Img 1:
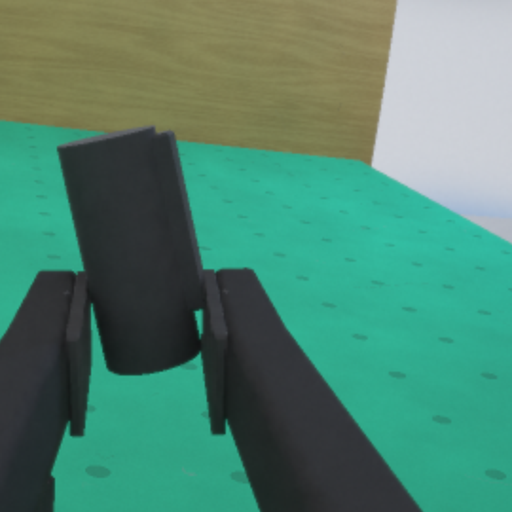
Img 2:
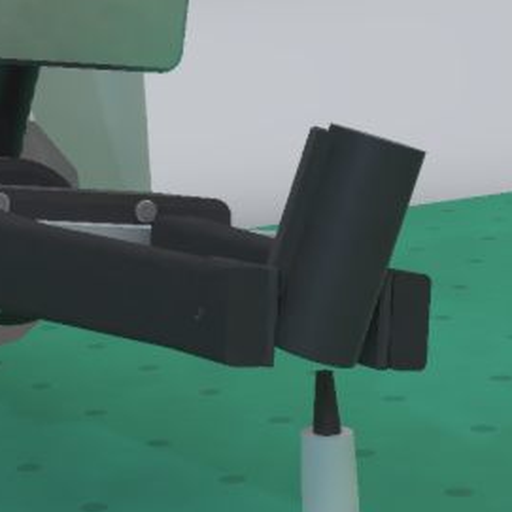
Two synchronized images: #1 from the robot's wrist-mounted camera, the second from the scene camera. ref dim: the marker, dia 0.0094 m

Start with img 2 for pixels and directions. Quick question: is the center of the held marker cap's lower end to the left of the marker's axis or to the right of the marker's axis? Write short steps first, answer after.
Leading end at (307, 351), marker at (324, 371)
Gap along the axis ≈ 9.6 mm
Pushed straight on, it lands at (310, 414)
Its miss has a component of 16.0 px left
Scale that way ≈ 6.55 px/mm
Offset = 16.0 / 6.55 = 2.4 mm
Answer: Left
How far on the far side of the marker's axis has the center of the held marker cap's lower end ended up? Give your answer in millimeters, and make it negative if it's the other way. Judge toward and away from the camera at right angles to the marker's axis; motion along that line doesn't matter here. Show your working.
Img 2: leading end at (307, 351), marker at (324, 371)
Img 1: leading end at (154, 359), marker at (43, 477)
Let g be the gap along the axis, d the offset away from img 2's camera, and s the offset to the right in img 2
s ≈ -2.4 mm
In img 2 it looks 3.0 mm out along the axis: 0.97 g + 0.24 d = 3.0
In img 1 it looks 19.1 mm out along the axis: 0.87 g - 0.43 d + 0.22 s = 19.1
Solving: g = 9.6 mm, d = -26.2 mm
Answer: -26.2
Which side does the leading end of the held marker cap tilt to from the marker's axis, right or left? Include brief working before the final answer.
Leading end at (307, 351)
30 mm back along its center line: (371, 158)
If it were straight, that would be at (297, 150)
The difference has a component of 73.0 px right
At about 7.05 px/mm, that's 73.0 / 7.05 = 10.4 mm
Its tail end leans asin(10.4 / 30) = 20° that way, so its leading end points left
Answer: Left
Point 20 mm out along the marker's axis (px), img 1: (60, 334)
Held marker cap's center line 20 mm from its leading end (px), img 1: (125, 227)
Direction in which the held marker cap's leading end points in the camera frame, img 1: [0.21, 0.98, 0.02]
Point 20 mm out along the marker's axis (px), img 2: (318, 251)
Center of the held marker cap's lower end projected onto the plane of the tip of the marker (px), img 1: (145, 417)
